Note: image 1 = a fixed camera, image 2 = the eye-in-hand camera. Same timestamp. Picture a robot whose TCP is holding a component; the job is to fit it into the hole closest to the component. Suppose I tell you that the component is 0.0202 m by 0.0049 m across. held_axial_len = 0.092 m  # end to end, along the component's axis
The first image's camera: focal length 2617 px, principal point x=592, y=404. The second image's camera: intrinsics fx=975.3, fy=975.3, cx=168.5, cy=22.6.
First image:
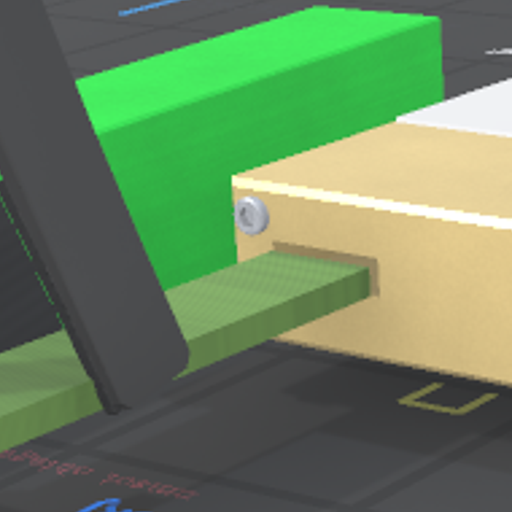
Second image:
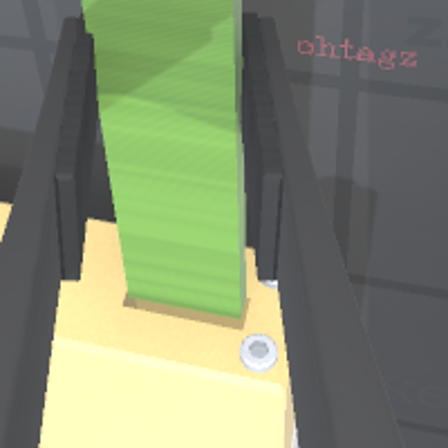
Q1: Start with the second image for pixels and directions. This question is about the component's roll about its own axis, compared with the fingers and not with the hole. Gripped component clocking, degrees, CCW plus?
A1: -15°
